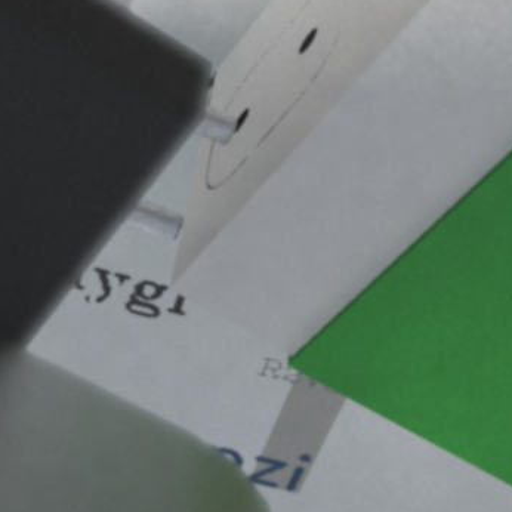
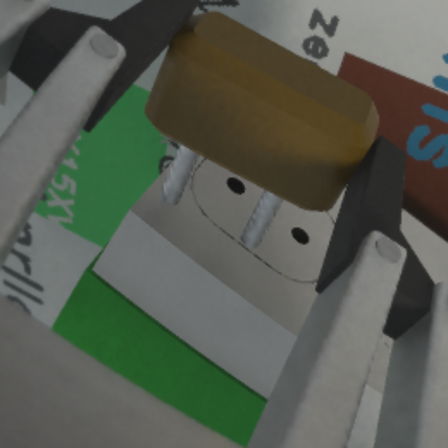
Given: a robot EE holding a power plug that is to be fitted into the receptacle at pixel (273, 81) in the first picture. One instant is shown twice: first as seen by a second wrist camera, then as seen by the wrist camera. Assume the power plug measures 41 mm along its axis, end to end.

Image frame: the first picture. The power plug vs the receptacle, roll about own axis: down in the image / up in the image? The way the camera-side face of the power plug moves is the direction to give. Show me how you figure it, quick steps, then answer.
Across its tip, its midline runs from x=173, y=239 to x=237, y=121
Matched to the receptacle, that would run from x=174, y=234 to x=237, y=125
So it's rolled about 5° up in the image
Answer: Up
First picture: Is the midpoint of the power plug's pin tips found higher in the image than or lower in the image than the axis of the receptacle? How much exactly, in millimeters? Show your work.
Tip at x=204, y=182, receptacle at x=273, y=81
Gap along the axis ≈ 4.1 mm
Pushed straight in, it lands at x=227, y=195
Its miss has a component of 120.8 px down in the image
Scale that way ≈ 6.41 px/mm
Offset = 120.8 / 6.41 = 18.8 mm
Answer: Lower, 18.8 mm
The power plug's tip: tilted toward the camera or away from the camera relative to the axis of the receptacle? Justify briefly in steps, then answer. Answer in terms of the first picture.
If it were straight, the power plug would be seen about 76° from end-on
It's seen about 81° from end-on
Its back end leans 81 - 76 = 5° away from the camera, so its tip points toward the camera
Answer: Toward
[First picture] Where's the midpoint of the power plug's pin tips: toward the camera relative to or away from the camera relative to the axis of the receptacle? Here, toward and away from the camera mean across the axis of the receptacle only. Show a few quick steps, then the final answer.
The first picture: tip at x=204, y=182, receptacle at x=273, y=81
The second picture: tip at x=209, y=220, receptacle at x=268, y=211
Let g be the gap along the axis, d the offset away from the first picture's camera, and s the offset downward in the first picture
s ≈ 18.9 mm
In the first picture it looks 0.6 mm out along the axis: 0.97 g + 0.26 d - 0.02 s = 0.6
In the second picture it looks -8.1 mm across the axis (right is positive): -0.6 d - 0.8 s = -8.1
Solving: g = 4.1 mm, d = -11.7 mm
Answer: Toward
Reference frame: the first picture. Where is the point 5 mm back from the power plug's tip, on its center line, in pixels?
x=173, y=169
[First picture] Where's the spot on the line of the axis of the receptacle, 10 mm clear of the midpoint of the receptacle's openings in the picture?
x=222, y=49
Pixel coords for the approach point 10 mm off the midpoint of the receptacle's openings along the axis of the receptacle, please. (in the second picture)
x=290, y=184
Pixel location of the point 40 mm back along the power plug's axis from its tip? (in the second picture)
x=282, y=70
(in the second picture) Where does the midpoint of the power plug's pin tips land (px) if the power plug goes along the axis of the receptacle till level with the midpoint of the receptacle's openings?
x=200, y=232
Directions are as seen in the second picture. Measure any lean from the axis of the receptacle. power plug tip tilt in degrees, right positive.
9
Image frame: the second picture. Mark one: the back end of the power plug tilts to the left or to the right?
left
